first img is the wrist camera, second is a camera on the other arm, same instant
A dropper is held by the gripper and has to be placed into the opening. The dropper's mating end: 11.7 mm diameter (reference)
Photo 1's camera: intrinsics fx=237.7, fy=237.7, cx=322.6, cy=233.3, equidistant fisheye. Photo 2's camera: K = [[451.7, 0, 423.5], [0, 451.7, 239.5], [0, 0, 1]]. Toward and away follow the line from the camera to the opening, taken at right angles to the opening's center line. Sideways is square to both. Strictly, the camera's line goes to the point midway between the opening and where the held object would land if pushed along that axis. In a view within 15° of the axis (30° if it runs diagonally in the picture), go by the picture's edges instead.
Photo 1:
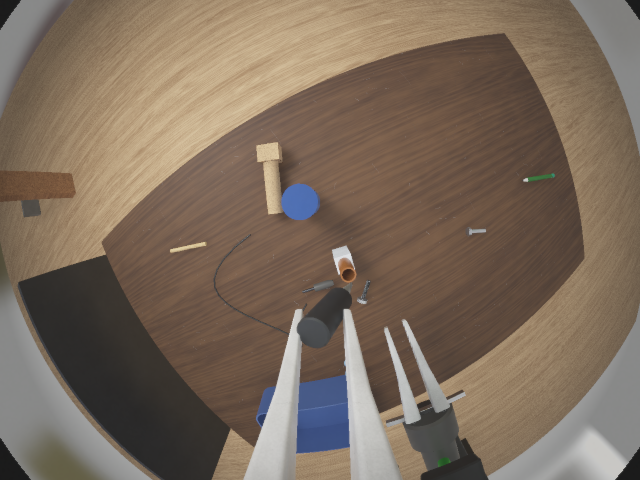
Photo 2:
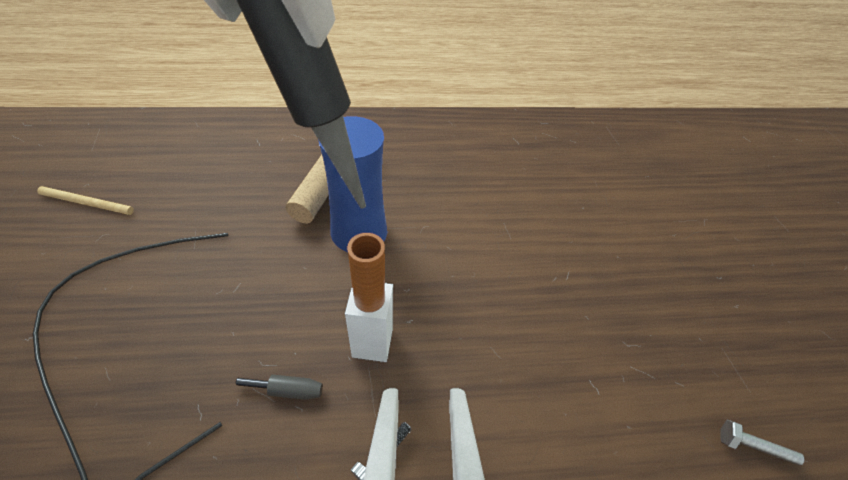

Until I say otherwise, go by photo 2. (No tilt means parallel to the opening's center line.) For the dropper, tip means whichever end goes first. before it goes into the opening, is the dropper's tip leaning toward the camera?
yes
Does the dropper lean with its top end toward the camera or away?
away
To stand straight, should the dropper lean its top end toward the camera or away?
toward
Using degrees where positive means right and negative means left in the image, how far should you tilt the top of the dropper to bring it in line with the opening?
16°
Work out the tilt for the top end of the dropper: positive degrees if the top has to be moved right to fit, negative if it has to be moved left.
+16°
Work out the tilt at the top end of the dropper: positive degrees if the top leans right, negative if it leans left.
-16°
